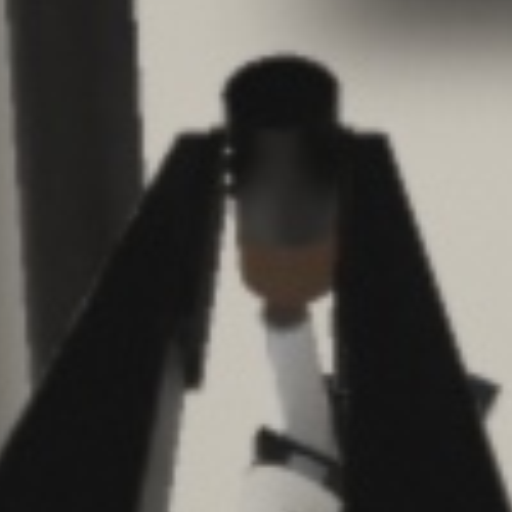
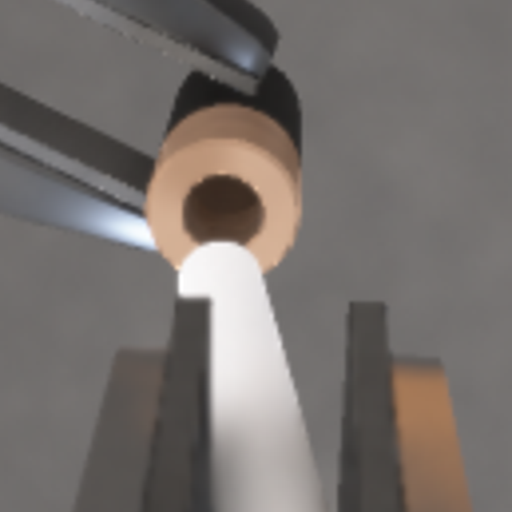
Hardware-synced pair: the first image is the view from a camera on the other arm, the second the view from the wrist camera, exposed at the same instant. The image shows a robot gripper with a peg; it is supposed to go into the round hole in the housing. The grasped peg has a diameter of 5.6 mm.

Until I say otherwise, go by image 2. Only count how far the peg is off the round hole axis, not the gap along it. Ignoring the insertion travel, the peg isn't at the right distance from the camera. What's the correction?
Bring it closer to the camera.
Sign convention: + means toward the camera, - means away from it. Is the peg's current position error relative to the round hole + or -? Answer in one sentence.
The error is -.
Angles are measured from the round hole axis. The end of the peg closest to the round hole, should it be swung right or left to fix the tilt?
It should be swung right.
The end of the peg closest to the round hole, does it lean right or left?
It leans left.
